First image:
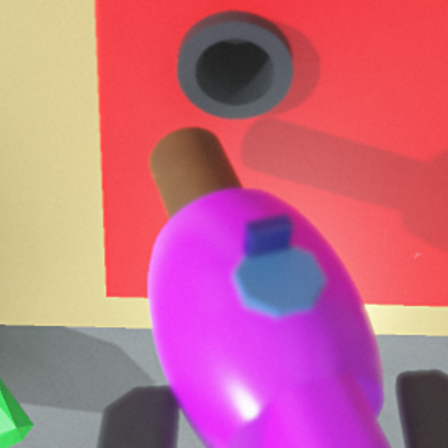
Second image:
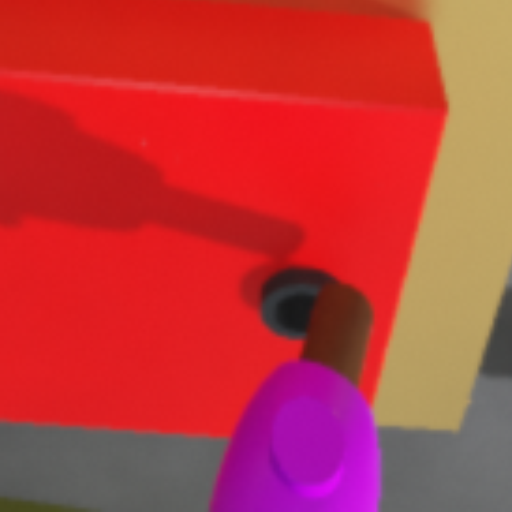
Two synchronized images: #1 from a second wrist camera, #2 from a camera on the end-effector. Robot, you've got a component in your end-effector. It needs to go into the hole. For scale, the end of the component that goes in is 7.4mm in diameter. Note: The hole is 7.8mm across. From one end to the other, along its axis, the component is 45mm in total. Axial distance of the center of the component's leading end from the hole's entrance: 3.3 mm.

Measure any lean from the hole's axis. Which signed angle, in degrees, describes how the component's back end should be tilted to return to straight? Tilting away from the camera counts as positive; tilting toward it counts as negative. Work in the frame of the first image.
-3°
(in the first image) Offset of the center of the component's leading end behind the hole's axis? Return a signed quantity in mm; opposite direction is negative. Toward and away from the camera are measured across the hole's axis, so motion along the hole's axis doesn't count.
7.8
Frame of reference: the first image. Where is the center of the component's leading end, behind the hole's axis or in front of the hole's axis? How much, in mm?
7.8 mm behind
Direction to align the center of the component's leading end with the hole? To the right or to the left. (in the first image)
Right
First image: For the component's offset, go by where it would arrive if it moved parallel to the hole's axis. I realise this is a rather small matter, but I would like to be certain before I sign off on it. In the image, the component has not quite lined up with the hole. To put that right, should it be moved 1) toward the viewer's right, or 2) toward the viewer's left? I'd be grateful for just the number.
1
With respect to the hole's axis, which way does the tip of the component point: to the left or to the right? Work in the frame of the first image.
Left
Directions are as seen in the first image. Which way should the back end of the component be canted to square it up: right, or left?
It should be canted left.
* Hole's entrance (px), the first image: (235, 72)
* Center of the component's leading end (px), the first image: (184, 154)
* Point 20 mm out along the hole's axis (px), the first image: (232, 210)
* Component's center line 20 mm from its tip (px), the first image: (253, 308)
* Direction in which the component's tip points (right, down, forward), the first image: [-0.39, -0.61, 0.69]
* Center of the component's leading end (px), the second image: (346, 304)
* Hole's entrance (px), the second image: (302, 313)
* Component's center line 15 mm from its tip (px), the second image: (312, 434)
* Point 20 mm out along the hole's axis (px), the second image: (308, 509)
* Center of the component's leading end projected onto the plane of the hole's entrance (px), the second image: (344, 276)
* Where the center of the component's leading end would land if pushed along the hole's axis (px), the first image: (186, 134)
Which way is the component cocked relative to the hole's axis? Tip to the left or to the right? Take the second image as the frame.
Right
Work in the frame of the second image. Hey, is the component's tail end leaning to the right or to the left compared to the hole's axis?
Left
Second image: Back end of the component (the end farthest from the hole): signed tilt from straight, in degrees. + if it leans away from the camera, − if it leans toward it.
-7°
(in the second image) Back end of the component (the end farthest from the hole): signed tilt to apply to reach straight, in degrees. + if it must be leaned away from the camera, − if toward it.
7°
